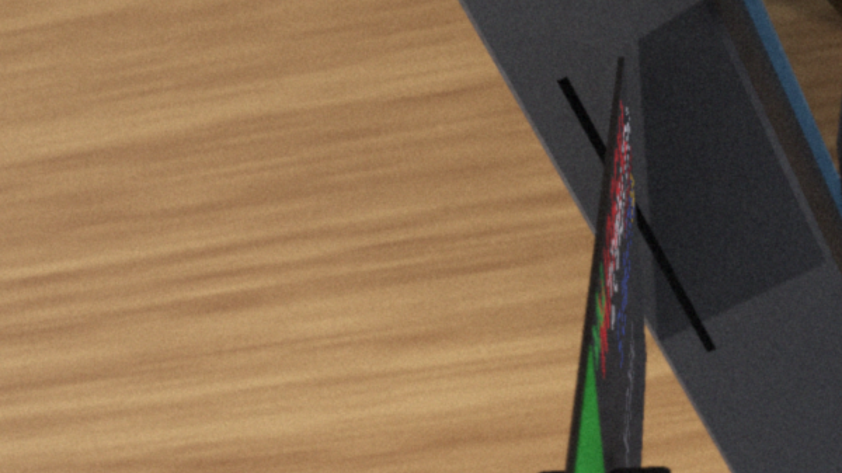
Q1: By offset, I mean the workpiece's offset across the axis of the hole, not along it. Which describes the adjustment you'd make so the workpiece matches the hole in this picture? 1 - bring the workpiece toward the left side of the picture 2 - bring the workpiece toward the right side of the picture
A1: 2

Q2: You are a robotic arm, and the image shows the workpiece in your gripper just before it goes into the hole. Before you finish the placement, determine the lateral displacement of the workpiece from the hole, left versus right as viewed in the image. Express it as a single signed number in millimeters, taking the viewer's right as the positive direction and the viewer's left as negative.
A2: -1 mm

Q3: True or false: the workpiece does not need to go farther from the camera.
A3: False

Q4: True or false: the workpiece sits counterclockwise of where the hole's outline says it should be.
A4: False.

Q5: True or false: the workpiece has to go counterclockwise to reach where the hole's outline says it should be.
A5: True.
